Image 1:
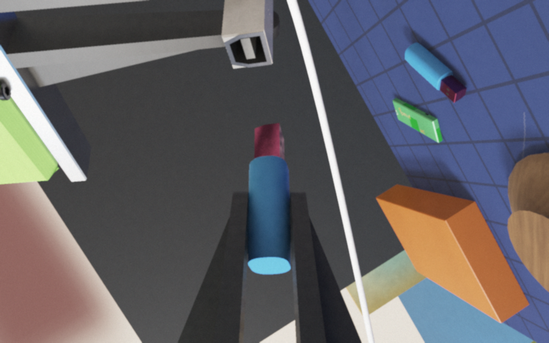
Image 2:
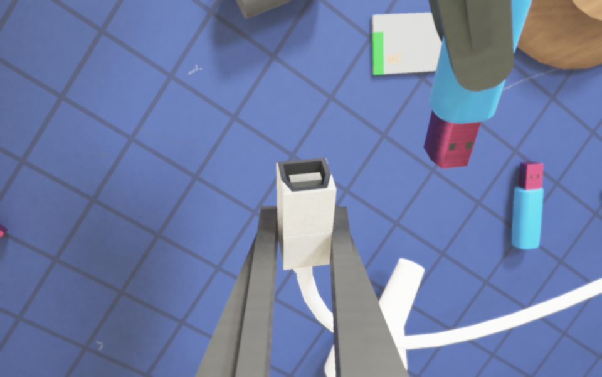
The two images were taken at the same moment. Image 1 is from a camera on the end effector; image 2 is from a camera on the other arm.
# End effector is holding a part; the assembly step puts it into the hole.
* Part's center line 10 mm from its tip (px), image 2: (458, 117)

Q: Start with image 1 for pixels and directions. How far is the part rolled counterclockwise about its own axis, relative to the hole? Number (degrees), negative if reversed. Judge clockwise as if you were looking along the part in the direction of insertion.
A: 0
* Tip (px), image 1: (269, 132)
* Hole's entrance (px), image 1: (247, 51)
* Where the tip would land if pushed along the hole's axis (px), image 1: (269, 128)
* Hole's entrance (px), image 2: (305, 174)
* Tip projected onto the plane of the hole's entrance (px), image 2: (445, 162)

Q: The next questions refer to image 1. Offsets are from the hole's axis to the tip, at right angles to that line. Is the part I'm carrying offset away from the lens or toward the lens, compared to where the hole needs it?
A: It's offset away from the lens.

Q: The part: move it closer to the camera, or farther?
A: Closer
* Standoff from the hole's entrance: 2 mm

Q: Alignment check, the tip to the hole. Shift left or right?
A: Left

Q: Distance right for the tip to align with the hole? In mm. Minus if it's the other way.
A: -6
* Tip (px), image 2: (447, 157)
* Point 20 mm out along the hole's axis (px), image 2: (308, 89)
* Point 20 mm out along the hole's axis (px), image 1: (244, 117)
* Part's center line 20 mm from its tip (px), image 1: (269, 192)

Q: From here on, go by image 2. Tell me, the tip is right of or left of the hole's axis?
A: Right

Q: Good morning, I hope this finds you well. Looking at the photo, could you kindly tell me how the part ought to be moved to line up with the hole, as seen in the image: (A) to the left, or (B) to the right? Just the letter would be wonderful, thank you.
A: A
